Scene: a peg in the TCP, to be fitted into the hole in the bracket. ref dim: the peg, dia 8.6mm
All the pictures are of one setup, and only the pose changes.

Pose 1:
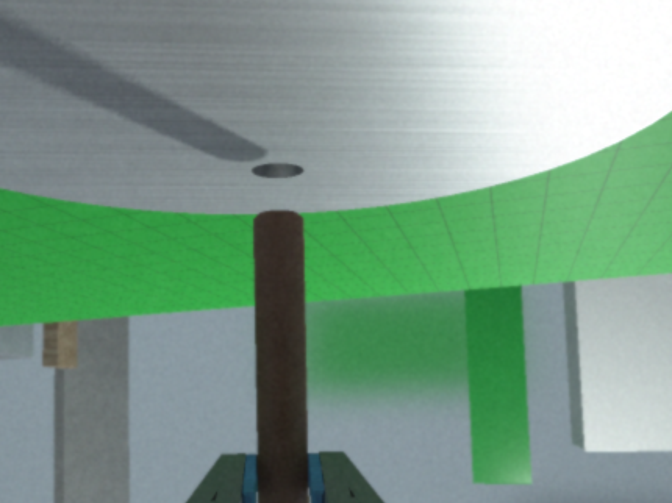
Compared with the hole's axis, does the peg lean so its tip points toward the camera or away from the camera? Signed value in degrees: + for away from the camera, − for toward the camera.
0
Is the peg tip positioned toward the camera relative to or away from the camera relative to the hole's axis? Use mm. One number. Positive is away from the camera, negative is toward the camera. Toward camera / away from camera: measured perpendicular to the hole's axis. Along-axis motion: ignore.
0.0
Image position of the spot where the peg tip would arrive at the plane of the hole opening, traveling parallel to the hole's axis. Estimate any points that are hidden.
(277, 170)

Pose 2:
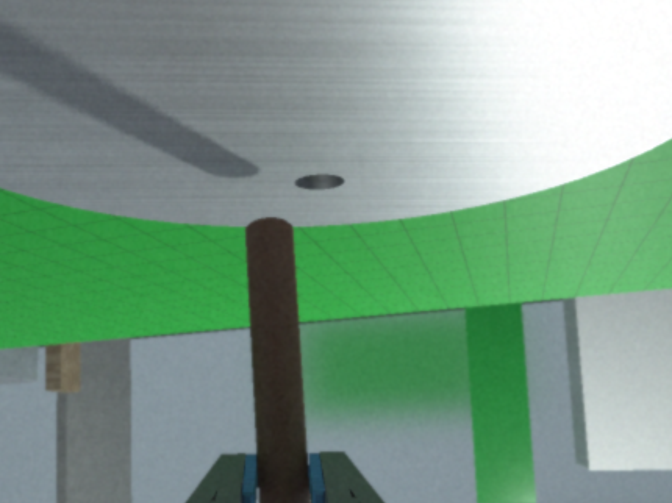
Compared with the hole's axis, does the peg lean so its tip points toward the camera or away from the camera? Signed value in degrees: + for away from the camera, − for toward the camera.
6
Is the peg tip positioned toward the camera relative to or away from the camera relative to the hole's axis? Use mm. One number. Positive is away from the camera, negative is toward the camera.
1.6
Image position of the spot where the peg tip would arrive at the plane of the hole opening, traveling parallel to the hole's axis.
(267, 186)

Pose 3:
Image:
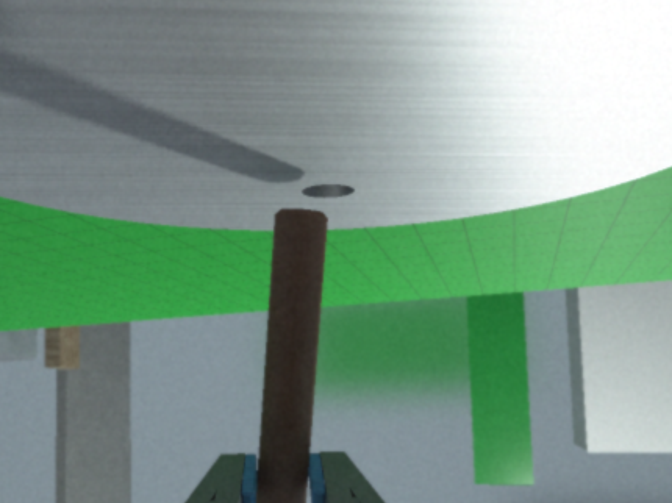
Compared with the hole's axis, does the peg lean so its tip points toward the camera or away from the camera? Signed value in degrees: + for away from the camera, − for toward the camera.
-7
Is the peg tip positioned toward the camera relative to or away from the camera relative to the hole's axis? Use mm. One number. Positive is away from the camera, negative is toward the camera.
-4.7
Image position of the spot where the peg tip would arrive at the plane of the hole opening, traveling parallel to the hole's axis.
(301, 184)

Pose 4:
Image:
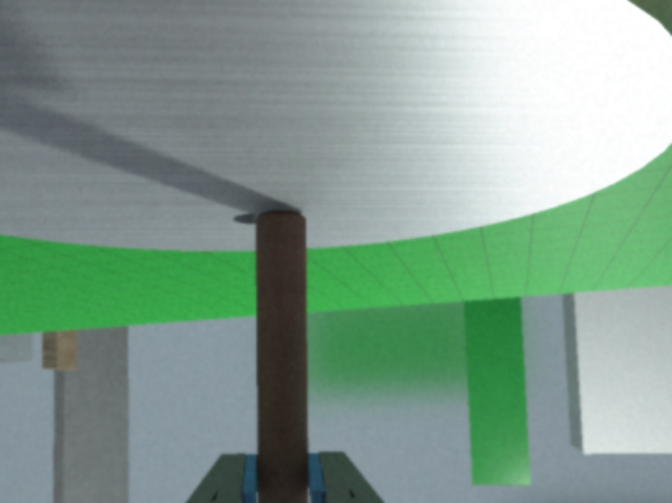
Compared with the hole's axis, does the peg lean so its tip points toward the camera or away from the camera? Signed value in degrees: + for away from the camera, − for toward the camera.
0
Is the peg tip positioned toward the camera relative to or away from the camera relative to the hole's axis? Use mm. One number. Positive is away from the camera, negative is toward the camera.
-3.9
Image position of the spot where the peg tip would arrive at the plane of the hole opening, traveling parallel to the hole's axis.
(280, 213)

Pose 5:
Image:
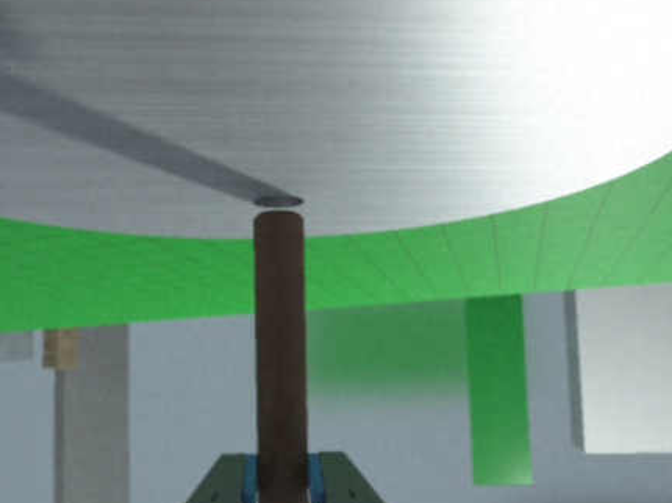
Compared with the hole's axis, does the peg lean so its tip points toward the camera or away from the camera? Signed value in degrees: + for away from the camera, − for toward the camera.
0
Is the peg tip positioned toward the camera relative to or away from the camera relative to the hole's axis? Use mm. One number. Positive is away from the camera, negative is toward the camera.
-0.1
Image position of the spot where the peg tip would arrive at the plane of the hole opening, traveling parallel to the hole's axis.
(278, 201)

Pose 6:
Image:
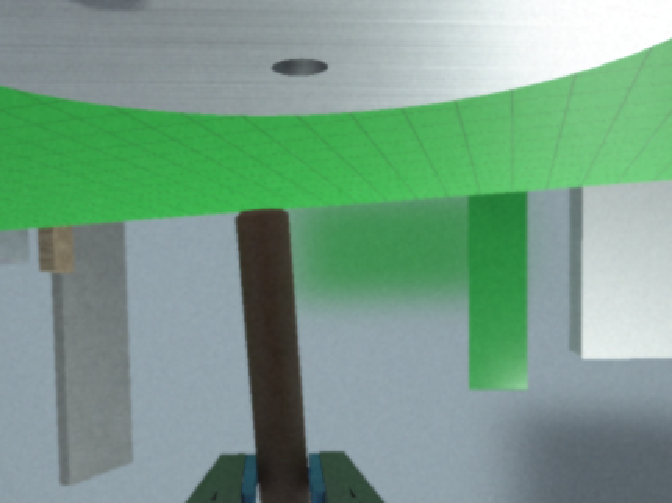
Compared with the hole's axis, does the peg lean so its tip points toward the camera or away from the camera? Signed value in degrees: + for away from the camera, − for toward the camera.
0
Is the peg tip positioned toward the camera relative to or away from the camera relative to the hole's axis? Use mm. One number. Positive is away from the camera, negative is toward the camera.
-0.2
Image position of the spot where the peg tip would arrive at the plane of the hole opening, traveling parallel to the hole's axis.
(258, 67)

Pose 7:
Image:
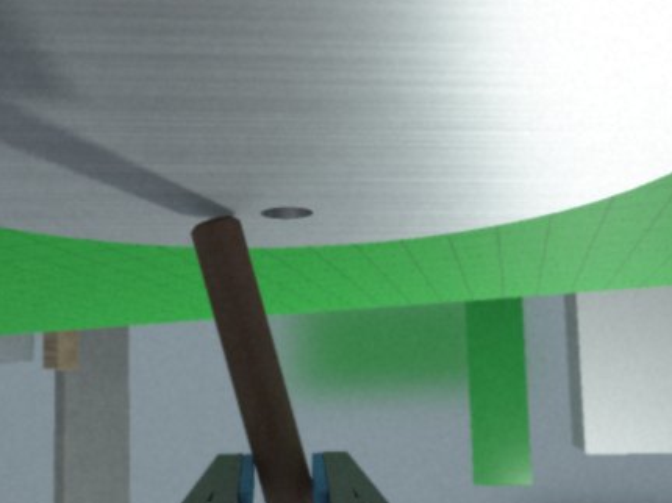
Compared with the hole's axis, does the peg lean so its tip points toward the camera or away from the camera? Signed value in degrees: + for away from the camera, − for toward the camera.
0
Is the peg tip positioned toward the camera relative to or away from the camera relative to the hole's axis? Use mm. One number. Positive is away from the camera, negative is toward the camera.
1.0
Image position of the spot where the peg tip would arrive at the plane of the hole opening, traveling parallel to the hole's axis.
(214, 214)

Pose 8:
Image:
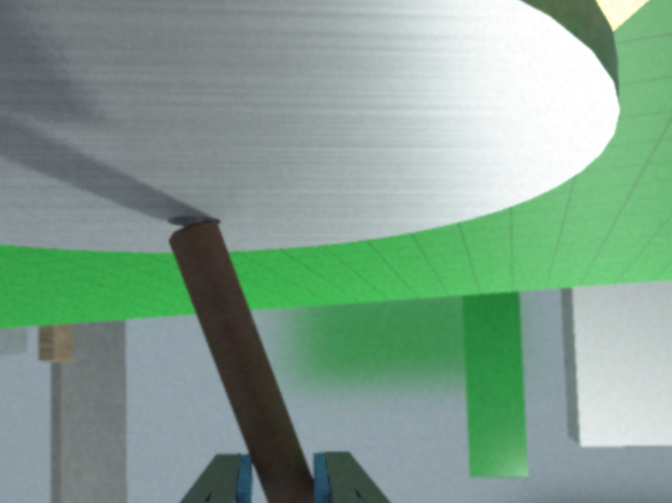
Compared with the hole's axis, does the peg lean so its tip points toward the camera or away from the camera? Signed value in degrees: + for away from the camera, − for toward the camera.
0
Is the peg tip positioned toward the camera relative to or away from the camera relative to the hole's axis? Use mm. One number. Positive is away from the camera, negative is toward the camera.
-1.3
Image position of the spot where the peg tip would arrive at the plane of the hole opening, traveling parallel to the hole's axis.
(191, 219)
